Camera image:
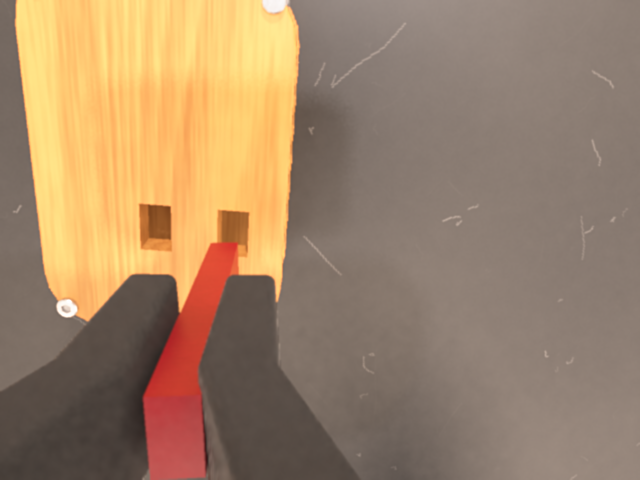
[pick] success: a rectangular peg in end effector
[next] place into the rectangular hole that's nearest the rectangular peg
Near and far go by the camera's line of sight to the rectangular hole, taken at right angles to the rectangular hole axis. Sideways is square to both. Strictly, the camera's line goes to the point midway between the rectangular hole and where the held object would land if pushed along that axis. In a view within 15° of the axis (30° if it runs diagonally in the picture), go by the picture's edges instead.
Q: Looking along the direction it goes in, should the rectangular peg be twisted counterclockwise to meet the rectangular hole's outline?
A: No.
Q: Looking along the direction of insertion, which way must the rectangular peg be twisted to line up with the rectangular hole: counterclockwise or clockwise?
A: clockwise
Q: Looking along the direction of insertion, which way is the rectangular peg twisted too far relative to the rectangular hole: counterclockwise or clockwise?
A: counterclockwise
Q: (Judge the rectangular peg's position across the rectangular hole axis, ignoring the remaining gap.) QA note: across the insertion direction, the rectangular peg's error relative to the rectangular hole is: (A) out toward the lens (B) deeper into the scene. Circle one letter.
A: B
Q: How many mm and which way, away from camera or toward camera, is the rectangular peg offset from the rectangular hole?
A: 4.2 mm away from the camera.
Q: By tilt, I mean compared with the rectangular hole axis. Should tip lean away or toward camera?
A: toward
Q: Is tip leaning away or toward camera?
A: away
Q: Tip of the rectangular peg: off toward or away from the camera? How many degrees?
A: Away, 9°
